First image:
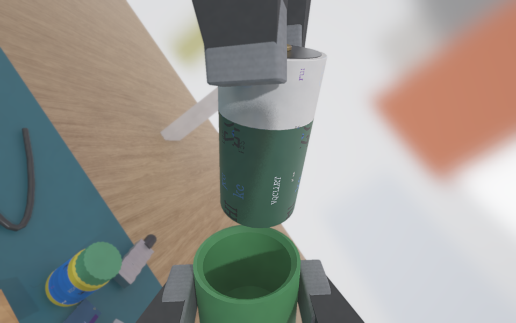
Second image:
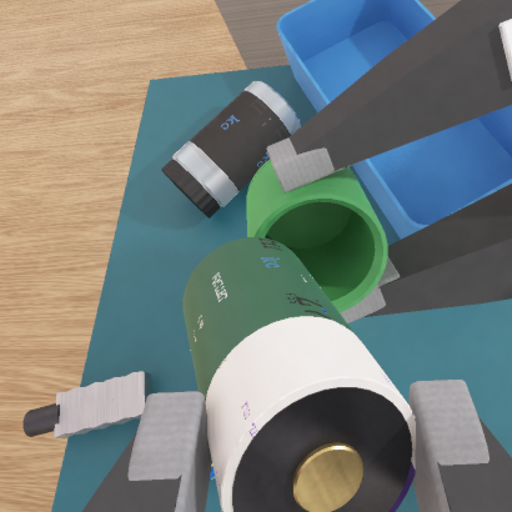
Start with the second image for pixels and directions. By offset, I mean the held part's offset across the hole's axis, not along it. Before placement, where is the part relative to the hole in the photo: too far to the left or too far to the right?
It's too far to the left.
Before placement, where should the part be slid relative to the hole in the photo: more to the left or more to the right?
It should be slid more to the right.
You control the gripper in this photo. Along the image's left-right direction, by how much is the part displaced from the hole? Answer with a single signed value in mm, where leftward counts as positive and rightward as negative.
+20.8 mm
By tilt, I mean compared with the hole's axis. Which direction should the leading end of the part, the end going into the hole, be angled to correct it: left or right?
right
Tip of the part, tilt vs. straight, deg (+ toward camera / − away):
-6°
